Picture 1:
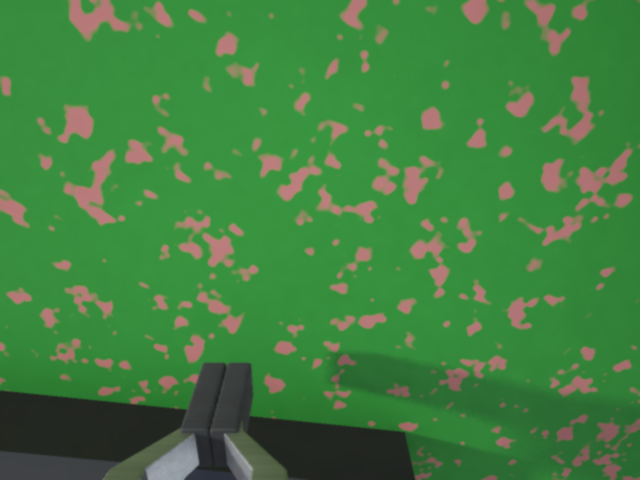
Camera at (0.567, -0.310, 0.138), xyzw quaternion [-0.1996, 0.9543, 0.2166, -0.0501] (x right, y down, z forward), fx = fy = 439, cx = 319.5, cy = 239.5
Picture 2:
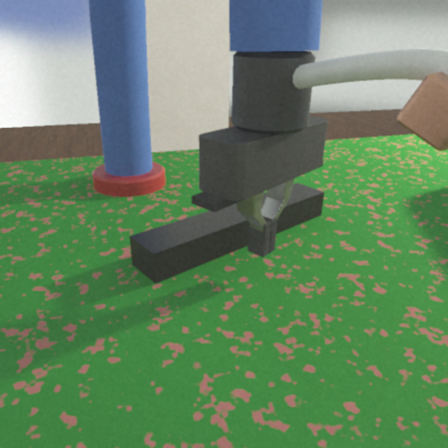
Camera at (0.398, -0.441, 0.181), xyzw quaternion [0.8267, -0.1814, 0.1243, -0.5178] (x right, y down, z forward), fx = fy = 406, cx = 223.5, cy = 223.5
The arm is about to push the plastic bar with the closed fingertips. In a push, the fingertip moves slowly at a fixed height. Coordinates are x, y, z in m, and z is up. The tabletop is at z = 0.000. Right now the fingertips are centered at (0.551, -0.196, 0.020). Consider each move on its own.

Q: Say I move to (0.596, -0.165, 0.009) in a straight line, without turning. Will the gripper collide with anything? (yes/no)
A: no

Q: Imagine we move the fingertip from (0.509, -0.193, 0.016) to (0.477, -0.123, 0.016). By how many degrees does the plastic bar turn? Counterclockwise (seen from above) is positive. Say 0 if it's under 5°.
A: -26

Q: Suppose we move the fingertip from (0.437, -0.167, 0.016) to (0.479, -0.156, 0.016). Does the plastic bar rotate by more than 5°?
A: No

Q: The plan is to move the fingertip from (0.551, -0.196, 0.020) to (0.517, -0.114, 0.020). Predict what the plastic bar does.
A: It slides, and turns clockwise by about 30° (seen from above).

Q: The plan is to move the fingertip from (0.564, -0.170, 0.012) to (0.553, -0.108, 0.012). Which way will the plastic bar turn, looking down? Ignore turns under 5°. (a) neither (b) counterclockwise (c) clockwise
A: c

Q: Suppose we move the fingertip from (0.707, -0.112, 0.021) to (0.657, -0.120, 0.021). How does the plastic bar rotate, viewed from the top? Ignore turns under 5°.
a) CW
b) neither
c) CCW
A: b

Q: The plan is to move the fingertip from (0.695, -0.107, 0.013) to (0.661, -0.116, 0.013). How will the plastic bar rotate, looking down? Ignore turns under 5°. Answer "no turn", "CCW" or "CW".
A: no turn

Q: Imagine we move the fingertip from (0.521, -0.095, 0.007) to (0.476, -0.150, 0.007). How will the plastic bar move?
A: It slides, and turns counterclockwise by about 10° (seen from above).

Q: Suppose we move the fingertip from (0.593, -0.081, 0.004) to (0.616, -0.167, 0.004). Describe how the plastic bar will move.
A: It slides, and turns clockwise by about 35° (seen from above).
